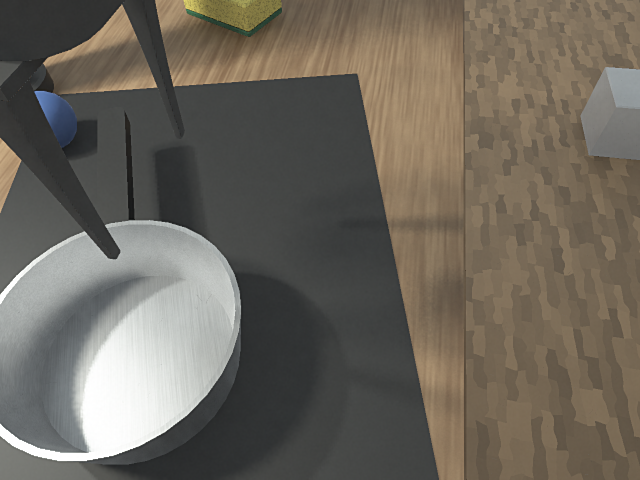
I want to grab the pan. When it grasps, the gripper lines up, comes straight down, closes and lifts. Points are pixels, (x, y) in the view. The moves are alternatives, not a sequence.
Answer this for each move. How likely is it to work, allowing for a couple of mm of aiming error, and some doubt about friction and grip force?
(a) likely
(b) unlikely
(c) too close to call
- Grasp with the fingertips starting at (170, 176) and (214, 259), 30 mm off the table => b
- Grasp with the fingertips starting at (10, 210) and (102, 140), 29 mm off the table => b
